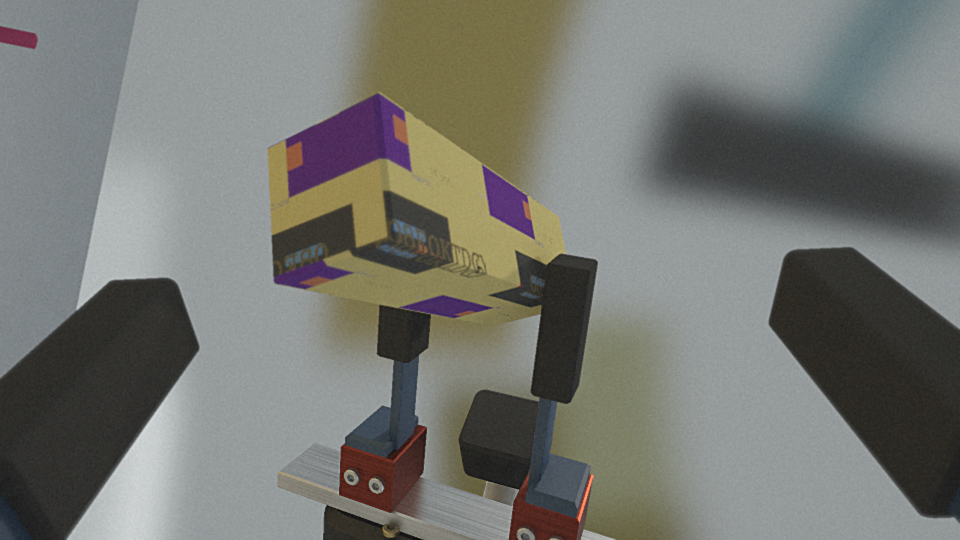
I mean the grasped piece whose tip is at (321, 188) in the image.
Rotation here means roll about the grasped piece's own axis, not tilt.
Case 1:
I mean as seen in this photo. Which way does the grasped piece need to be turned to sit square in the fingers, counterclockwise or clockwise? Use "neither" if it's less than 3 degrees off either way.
Clockwise
